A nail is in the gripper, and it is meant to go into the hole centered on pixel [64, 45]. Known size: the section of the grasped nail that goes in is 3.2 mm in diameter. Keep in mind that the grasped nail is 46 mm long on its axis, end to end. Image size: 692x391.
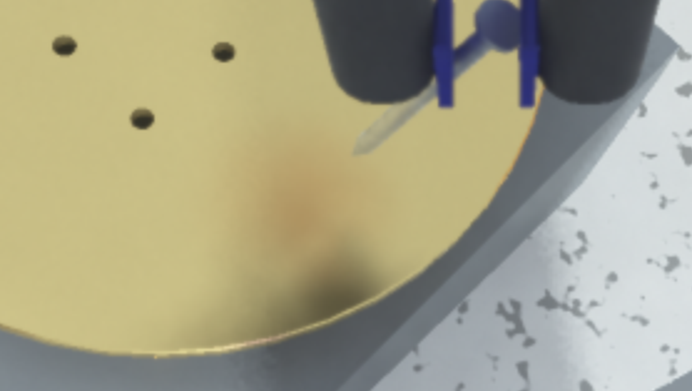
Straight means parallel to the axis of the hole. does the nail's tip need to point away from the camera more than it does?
no

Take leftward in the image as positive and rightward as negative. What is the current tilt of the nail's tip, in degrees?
19°

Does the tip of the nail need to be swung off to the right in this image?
Yes.

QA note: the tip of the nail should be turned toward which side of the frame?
Right

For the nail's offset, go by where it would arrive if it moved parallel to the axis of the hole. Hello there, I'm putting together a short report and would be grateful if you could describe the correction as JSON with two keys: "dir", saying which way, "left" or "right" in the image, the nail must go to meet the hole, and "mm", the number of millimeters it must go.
{"dir": "left", "mm": 43.1}

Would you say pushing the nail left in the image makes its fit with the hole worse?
No

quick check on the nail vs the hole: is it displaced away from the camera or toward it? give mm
toward the camera, 34.2 mm

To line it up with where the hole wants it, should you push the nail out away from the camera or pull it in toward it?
Push out
